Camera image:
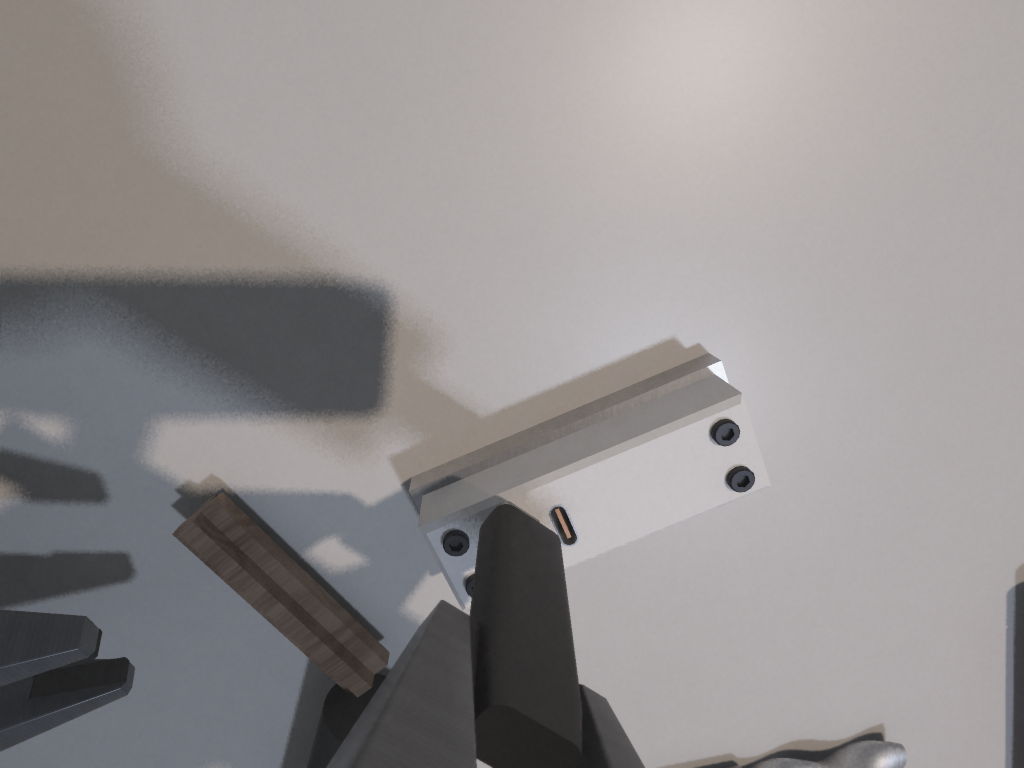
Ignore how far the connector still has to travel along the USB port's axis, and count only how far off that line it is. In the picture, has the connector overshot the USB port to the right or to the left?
It has overshot to the left.

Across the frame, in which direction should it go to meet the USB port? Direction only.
right

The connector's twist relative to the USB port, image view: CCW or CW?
CCW

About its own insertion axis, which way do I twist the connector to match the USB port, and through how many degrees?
Clockwise, through 32 degrees.

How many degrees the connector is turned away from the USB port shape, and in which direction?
32° counterclockwise

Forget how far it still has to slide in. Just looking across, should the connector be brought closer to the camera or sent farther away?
farther away

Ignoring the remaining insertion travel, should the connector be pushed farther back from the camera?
Yes.

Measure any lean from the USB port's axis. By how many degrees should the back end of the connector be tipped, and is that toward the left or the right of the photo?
4°, toward the right.

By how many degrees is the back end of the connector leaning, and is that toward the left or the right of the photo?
4°, toward the left.
